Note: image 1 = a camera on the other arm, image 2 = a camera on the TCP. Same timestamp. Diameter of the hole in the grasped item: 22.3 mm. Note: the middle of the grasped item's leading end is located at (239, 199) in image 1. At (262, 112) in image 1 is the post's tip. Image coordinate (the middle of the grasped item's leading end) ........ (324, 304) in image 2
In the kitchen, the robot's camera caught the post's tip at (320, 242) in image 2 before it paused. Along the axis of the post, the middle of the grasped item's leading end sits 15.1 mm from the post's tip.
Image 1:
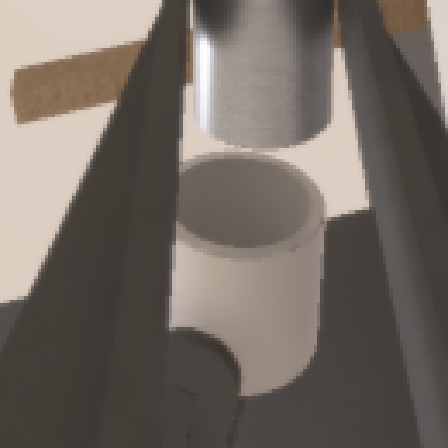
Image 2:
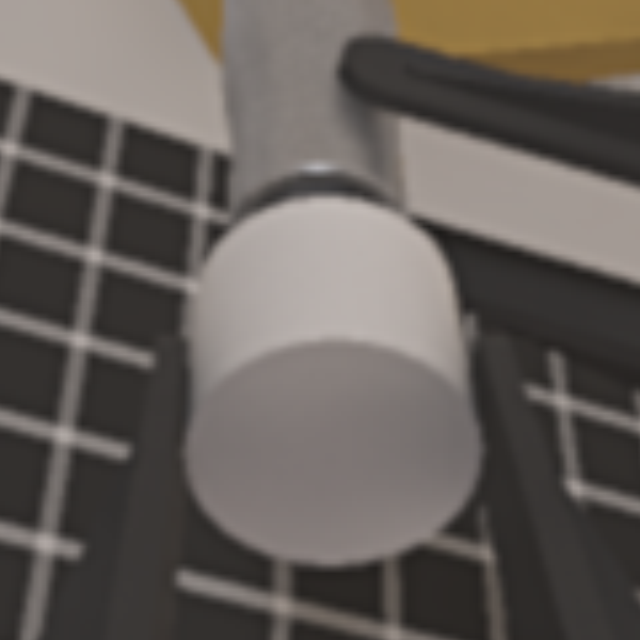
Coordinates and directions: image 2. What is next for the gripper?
Tilt the grasped item's back end 3° to the far side, pivoting on its leading end. Move the grasped item 3.6 mm to the far side. Then slide it straight on.
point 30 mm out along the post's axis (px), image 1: (261, 289)
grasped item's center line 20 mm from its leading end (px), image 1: (234, 312)
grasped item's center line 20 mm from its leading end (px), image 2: (331, 437)
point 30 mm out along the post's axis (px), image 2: (329, 433)
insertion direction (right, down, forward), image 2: [0.01, -0.51, 0.86]
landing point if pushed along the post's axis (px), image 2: (319, 217)
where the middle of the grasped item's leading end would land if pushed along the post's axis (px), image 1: (239, 108)
